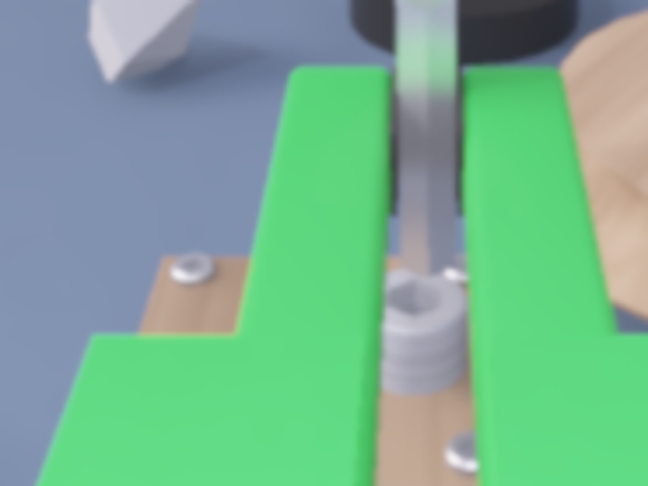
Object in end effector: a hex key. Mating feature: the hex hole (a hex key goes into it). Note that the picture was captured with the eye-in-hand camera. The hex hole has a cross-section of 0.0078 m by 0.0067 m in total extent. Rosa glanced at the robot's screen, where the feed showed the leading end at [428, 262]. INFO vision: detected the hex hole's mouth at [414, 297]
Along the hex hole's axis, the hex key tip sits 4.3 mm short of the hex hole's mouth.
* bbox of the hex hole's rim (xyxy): [387, 280, 441, 315]
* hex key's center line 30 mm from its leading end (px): [426, 45]
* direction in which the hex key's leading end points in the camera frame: [0.01, 0.89, 0.45]
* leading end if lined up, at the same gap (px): [414, 269]
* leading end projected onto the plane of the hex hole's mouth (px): [428, 291]
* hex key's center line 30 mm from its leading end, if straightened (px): [428, 45]
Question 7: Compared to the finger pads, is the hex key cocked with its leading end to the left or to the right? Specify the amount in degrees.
0°
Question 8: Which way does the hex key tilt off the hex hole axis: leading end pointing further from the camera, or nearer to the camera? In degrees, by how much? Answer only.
0°
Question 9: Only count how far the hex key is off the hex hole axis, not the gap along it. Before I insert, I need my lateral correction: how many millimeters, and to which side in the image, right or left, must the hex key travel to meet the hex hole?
1.7 mm, left
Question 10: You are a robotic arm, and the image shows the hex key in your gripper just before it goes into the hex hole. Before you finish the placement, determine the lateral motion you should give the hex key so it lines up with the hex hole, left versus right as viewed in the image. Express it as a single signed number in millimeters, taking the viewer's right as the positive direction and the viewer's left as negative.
-1.7 mm
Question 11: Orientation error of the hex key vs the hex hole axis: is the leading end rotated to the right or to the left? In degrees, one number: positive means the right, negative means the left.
0
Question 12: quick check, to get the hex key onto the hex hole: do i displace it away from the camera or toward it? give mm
toward the camera, 1.4 mm
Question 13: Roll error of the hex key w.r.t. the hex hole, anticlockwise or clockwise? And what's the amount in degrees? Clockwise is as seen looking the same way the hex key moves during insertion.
0°
